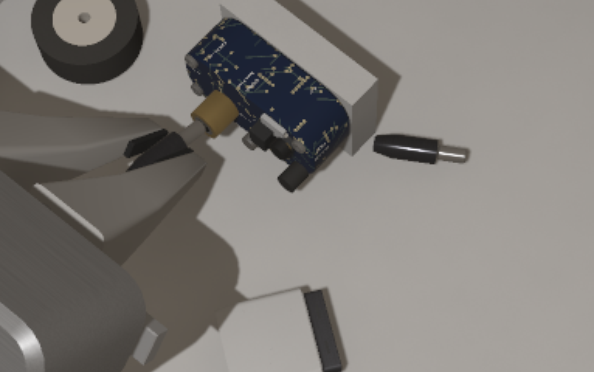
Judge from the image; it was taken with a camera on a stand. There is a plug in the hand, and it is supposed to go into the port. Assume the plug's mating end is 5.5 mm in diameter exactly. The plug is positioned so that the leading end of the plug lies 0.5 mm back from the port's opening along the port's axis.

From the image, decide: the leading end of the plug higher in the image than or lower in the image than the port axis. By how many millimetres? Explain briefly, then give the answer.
Tip at [202, 125], port at [203, 125]
Gap along the axis ≈ 0.5 mm
Pushed straight in, it lands at [203, 124]
Its miss has a component of 1.5 px toward the top of the picture
Scale that way ≈ 2.85 px/mm
Offset = 1.5 / 2.85 = 0.5 mm
So: Higher, 0.5 mm
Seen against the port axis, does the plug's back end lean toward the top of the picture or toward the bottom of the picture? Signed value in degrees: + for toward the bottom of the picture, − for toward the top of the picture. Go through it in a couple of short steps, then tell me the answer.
Tip at [202, 125]
20 mm back along its center line: [160, 156]
If it were straight, that would be at [163, 163]
The difference has a component of 7.2 px toward the top of the picture
At about 2.89 px/mm, that's 7.2 / 2.89 = 2.5 mm
Its back end leans asin(2.5 / 20) = 7° that way, so its tip points toward the bottom of the picture
So: -7
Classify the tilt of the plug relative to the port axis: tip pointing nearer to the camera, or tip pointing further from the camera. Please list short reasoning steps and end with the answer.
If it were straight, the plug would be seen about 74° from end-on
It's seen about 66° from end-on
Its back end leans 74 - 66 = 8° nearer to the camera, so its tip points further from the camera
So: Further
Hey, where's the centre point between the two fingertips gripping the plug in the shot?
[176, 146]
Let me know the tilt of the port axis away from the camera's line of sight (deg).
74°
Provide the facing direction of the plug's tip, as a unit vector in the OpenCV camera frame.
[0.69, -0.61, 0.38]
